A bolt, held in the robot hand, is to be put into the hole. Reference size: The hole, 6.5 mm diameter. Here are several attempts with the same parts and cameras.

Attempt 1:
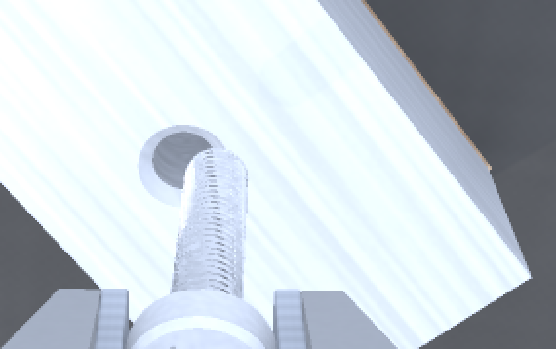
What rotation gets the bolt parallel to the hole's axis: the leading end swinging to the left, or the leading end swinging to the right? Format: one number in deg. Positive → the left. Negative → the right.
+2
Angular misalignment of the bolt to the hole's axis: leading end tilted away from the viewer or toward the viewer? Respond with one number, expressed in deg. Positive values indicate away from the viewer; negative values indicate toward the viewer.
0
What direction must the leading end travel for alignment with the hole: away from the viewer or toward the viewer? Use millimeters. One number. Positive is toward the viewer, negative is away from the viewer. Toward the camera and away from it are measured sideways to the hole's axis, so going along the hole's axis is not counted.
-4
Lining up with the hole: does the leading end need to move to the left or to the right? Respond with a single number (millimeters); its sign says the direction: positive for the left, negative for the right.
+3
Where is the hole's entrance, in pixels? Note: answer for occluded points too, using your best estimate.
(183, 166)
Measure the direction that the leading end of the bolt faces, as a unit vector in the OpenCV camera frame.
[0.02, -0.46, 0.89]
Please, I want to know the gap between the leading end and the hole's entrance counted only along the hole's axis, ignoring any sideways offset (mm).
10 mm

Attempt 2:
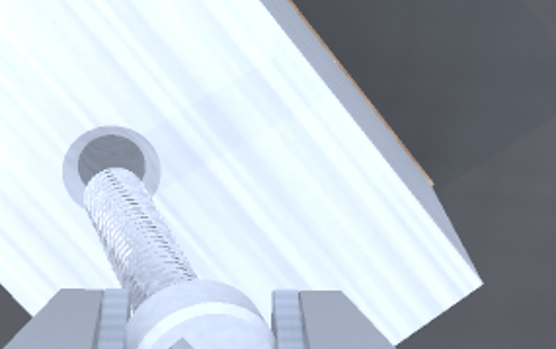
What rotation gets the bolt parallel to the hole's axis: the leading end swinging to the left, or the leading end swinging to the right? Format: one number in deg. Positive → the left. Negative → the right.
-11
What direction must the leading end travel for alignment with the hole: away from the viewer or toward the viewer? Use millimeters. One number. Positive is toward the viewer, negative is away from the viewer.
+1
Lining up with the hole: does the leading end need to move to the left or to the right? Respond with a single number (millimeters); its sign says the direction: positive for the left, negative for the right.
0
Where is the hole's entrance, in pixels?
(111, 172)
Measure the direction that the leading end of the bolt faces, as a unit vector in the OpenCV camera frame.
[-0.27, -0.39, 0.88]
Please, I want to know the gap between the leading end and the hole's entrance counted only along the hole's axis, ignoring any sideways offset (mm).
2 mm

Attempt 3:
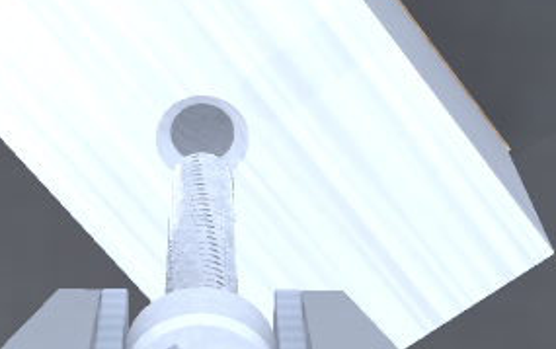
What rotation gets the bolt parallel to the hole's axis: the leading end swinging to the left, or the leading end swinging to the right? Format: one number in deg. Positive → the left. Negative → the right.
0
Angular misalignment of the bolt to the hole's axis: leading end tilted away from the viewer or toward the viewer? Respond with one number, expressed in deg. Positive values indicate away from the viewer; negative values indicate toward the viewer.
0
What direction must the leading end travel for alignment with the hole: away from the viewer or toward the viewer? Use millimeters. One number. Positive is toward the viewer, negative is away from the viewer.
0
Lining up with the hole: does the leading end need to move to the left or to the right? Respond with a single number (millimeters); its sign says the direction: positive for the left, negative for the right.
0
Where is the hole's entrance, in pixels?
(202, 138)
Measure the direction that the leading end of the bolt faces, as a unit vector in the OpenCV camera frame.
[-0.02, -0.45, 0.89]
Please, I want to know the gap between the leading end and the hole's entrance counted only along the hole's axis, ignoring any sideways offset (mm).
10 mm

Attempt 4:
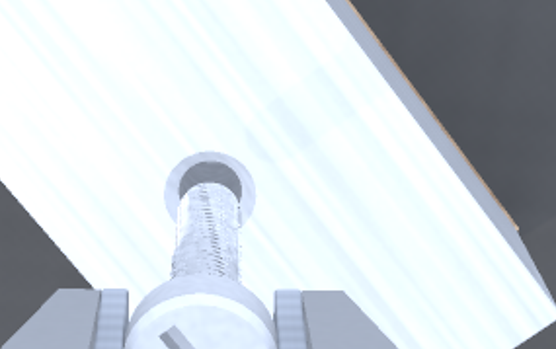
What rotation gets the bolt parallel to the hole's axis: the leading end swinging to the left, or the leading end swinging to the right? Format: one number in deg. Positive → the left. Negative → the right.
0
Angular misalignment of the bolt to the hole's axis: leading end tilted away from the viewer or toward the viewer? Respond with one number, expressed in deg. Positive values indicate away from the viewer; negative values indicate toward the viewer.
0
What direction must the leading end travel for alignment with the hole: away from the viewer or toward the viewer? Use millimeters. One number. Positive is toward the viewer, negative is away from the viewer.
-2
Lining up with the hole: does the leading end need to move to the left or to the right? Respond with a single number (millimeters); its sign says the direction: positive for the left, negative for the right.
0
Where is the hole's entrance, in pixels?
(210, 195)
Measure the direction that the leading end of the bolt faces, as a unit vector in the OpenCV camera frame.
[0.00, -0.33, 0.94]
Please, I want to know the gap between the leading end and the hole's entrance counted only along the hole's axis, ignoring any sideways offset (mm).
9 mm

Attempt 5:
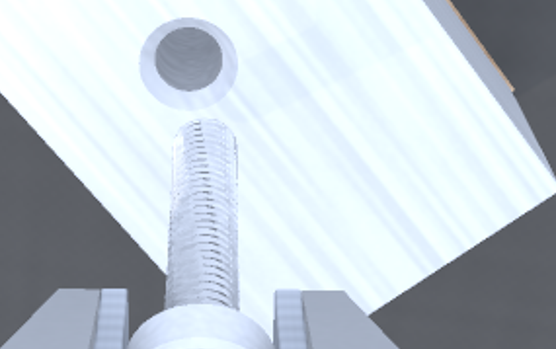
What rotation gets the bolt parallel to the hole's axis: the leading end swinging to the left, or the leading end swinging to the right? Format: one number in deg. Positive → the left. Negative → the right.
0
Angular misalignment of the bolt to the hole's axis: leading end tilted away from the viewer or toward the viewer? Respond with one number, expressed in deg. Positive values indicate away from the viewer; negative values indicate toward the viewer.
-9
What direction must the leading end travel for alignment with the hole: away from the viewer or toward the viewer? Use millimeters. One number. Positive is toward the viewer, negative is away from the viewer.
+6
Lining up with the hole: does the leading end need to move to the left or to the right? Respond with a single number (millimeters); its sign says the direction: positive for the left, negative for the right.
+2
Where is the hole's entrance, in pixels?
(188, 64)
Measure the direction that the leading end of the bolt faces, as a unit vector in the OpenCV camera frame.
[-0.01, -0.58, 0.82]
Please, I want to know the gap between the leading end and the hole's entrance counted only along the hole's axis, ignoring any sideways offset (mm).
6 mm

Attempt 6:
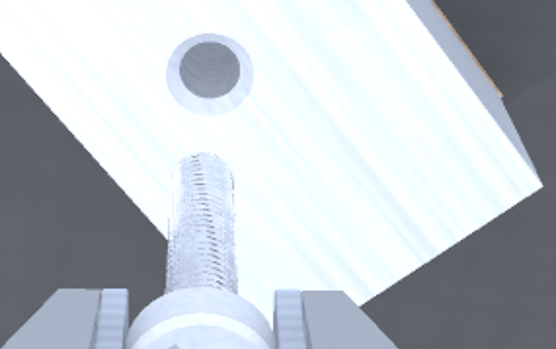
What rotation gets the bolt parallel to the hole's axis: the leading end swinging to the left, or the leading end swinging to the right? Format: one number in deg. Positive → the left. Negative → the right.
0
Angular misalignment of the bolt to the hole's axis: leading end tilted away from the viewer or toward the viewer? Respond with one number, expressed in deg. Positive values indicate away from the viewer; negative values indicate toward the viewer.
0
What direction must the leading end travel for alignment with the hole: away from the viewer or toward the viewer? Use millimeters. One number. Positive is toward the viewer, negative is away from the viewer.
+3
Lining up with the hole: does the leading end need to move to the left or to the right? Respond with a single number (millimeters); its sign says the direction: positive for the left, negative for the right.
-1
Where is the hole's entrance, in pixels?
(209, 75)
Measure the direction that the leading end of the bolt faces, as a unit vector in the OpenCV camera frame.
[-0.02, -0.45, 0.89]
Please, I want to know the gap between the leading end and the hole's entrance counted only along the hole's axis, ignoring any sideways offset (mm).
20 mm

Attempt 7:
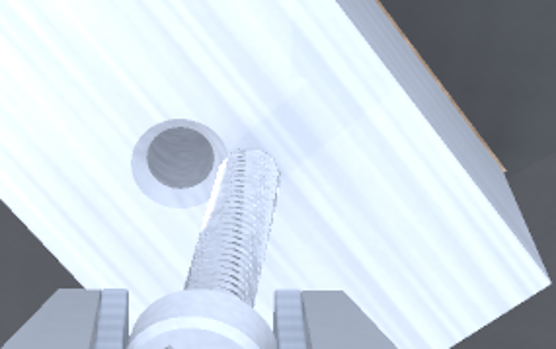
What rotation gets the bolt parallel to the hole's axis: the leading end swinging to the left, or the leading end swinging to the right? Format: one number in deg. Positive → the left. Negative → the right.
+8
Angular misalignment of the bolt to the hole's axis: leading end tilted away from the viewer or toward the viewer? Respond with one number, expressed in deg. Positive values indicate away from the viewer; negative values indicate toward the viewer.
-1
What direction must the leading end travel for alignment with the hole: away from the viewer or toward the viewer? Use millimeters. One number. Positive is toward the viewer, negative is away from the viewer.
0
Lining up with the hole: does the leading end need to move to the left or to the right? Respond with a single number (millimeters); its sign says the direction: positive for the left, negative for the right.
+7
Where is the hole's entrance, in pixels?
(180, 164)
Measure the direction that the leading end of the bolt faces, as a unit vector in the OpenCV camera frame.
[0.12, -0.47, 0.88]
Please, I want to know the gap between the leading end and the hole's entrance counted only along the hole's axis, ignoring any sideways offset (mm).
2 mm

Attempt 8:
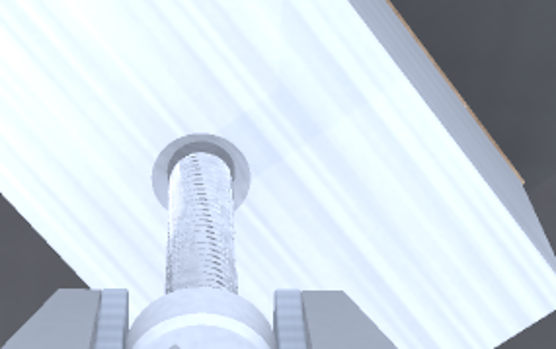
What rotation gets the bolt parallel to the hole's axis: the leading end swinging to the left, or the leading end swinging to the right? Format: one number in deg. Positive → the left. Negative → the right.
0
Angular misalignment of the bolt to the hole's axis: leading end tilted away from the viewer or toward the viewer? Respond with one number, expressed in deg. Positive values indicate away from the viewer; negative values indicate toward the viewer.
0
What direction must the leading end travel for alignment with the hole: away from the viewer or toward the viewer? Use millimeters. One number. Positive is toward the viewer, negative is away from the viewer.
0
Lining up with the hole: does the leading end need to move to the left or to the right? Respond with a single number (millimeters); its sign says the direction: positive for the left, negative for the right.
0
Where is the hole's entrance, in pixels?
(201, 178)
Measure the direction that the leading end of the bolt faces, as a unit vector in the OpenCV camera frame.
[-0.03, -0.45, 0.89]
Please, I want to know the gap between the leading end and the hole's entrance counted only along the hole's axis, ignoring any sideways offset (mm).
0 mm
